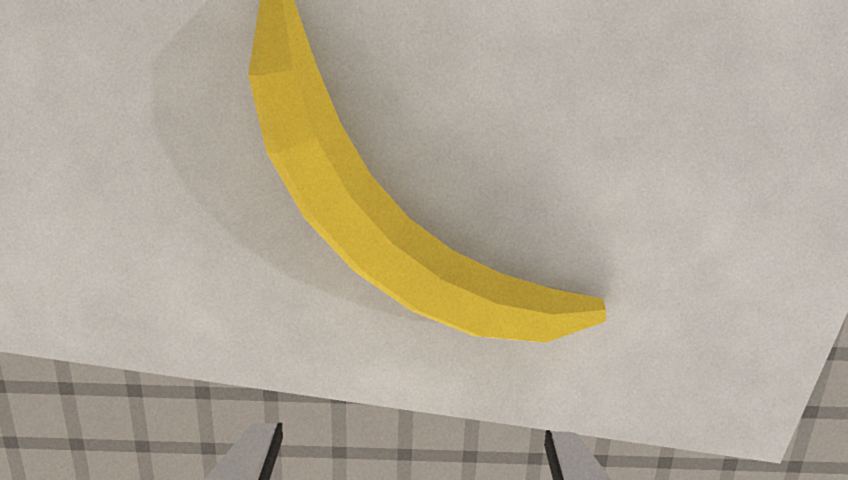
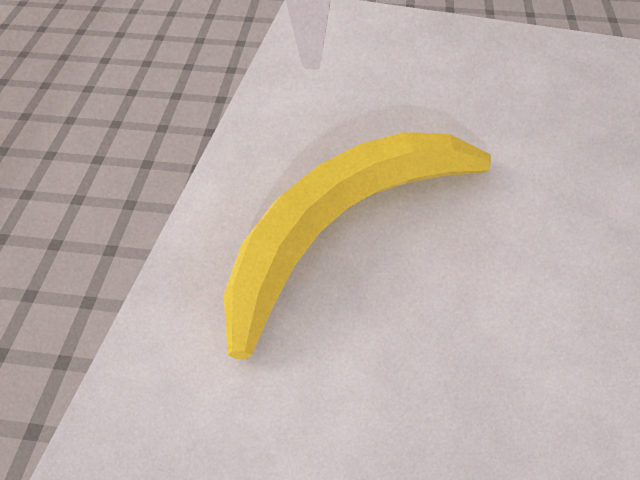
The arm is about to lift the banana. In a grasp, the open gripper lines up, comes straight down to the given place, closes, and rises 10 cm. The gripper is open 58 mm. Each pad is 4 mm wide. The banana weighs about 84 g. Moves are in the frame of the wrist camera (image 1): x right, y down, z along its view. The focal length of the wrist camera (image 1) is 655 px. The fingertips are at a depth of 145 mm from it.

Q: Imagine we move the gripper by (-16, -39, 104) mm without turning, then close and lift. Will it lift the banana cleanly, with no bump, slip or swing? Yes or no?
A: No

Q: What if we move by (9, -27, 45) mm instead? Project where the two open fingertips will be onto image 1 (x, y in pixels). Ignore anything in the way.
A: (348, 291) and (547, 297)

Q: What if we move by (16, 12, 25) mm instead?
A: (364, 449) and (586, 455)

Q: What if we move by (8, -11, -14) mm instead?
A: (307, 395) and (596, 403)

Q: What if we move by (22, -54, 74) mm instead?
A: (395, 205) and (569, 210)

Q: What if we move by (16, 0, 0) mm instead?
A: (355, 430) and (617, 437)
